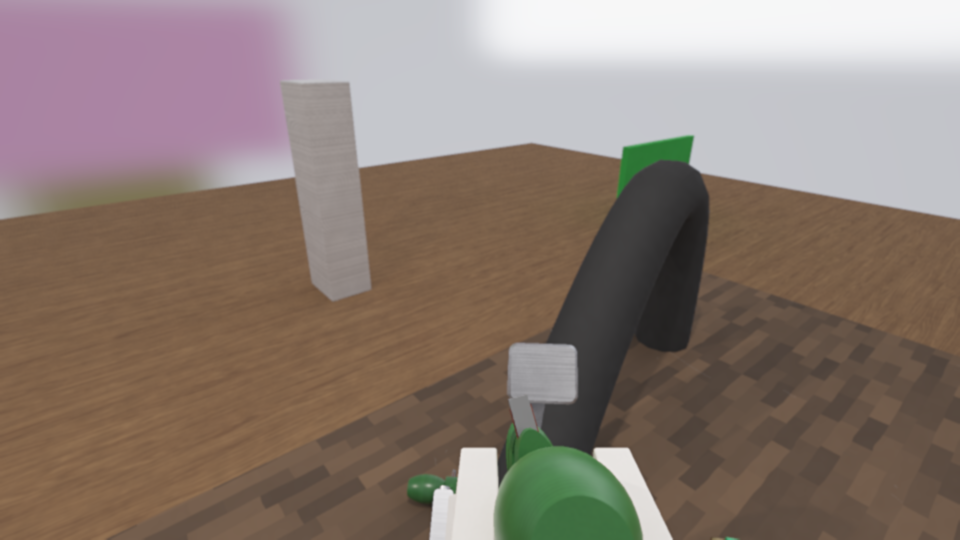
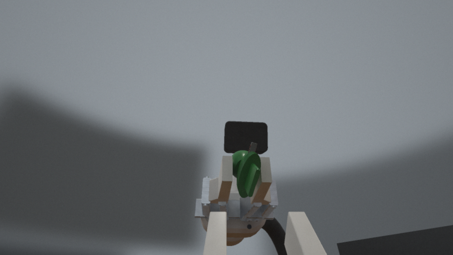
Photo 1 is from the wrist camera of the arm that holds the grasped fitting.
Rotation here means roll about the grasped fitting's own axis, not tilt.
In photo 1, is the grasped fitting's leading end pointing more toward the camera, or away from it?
Away

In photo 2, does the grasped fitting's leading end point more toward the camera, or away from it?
Toward

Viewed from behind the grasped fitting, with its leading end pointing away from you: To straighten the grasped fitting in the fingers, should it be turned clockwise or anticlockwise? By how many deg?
15° clockwise
